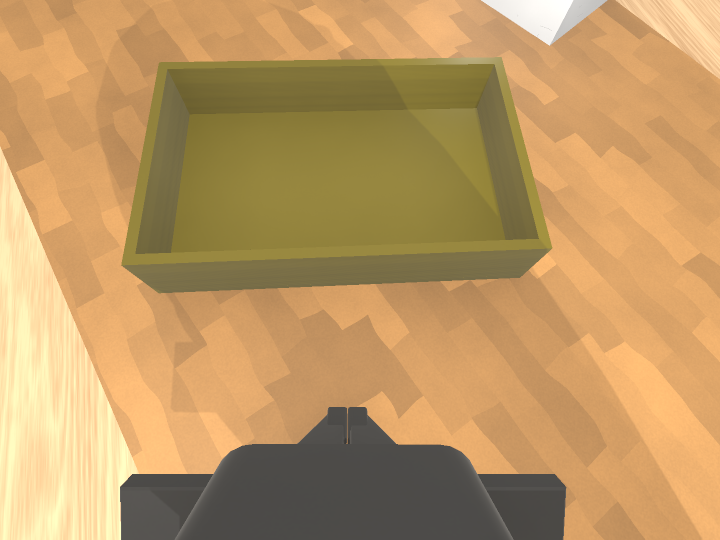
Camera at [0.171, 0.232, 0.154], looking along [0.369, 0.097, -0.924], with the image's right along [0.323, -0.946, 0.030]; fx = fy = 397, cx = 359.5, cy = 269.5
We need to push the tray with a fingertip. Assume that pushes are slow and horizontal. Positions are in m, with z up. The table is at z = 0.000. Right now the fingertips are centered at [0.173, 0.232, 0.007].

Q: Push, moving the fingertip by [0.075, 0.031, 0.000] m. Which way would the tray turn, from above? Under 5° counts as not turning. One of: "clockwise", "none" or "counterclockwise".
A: none
